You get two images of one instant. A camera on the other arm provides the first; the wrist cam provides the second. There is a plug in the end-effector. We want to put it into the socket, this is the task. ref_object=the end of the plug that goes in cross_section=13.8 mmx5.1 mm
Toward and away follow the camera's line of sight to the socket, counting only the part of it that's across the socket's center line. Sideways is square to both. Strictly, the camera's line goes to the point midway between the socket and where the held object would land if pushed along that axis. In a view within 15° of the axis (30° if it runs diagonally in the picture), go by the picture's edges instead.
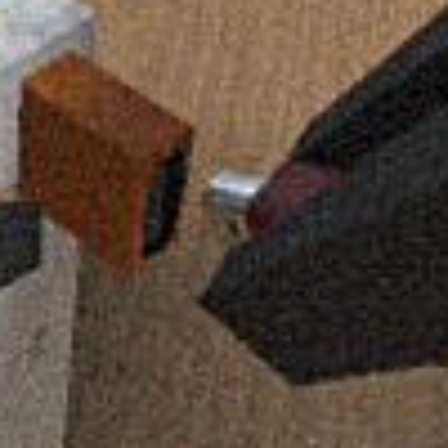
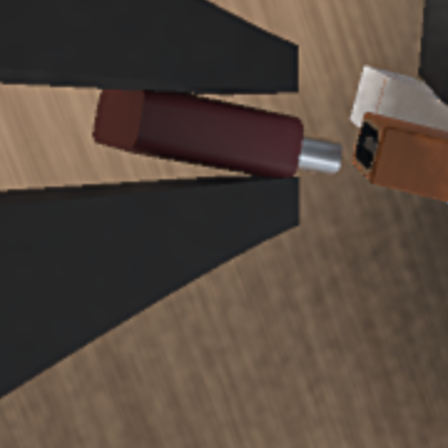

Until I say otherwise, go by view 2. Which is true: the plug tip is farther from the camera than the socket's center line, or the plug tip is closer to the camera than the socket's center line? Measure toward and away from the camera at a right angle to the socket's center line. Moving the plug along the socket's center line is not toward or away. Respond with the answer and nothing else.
Farther
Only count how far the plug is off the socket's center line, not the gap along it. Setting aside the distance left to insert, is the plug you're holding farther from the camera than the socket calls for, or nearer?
Farther
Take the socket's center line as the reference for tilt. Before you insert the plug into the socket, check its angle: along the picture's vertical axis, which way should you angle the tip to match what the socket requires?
Down
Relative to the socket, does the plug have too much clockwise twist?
No.
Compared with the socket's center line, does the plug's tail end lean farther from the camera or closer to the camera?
Closer
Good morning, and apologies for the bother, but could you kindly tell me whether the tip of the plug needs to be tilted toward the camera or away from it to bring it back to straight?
Toward
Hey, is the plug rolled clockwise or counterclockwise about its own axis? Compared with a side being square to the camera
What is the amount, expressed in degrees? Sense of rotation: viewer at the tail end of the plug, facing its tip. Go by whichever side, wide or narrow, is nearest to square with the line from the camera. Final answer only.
Counterclockwise, 2°
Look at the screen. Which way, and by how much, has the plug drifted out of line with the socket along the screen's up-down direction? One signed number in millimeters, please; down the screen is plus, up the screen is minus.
+3.2 mm
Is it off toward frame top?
No
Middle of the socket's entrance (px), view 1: (163,206)
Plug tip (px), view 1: (232,229)
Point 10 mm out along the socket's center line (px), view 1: (237,257)
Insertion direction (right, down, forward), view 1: [-0.67, -0.46, 0.58]
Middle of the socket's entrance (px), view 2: (366,145)
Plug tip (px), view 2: (315,155)
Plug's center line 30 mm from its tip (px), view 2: (127,118)
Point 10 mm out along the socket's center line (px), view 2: (299,128)
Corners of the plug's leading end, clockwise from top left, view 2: (292,135), (345,140), (339,176), (286,168)
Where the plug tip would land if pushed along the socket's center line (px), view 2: (359,166)
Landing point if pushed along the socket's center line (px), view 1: (183,195)
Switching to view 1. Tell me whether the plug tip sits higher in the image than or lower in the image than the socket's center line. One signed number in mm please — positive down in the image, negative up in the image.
-2.0
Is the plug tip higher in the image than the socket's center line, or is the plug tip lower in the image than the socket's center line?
Higher
